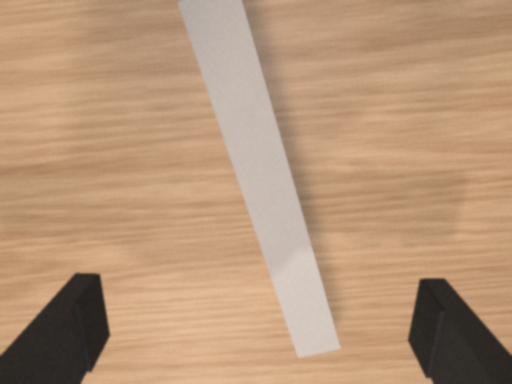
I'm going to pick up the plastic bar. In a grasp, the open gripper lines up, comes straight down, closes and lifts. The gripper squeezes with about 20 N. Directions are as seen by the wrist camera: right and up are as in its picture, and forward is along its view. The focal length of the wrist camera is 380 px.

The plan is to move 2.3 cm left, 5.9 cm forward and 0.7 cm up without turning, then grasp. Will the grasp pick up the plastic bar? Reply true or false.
false
